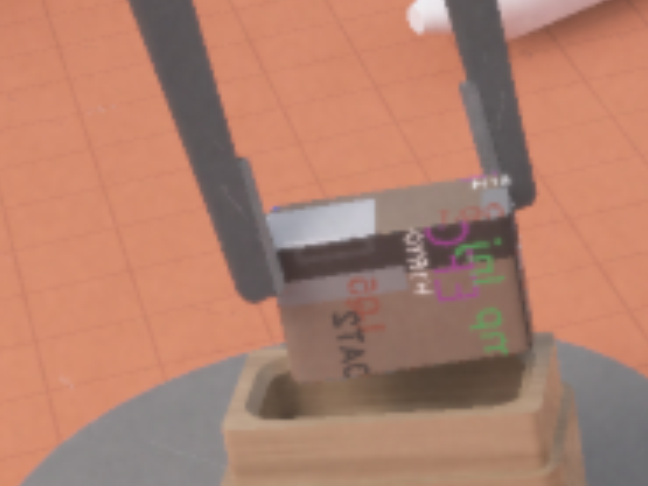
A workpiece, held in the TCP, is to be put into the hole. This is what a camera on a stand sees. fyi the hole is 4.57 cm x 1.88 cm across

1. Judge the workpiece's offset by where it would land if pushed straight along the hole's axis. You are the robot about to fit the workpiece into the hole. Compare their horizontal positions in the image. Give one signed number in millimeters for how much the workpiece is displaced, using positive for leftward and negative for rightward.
-4.8 mm

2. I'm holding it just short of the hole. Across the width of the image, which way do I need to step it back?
To the left.

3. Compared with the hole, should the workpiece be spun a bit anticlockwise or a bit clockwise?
clockwise

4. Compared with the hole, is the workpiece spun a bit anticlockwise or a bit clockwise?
anticlockwise

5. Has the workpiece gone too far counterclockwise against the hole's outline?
Yes

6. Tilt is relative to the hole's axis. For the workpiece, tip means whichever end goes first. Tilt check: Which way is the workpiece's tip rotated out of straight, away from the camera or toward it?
The tip is rotated 2.5° away from the camera.

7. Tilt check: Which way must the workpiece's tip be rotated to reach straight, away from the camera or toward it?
The tip must be rotated 2.5° toward the camera.

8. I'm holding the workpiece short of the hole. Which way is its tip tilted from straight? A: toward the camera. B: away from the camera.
B

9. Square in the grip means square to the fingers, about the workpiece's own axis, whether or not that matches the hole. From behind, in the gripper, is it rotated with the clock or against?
with

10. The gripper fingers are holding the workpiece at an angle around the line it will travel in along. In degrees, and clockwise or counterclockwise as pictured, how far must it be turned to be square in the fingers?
26.3 degrees, counterclockwise
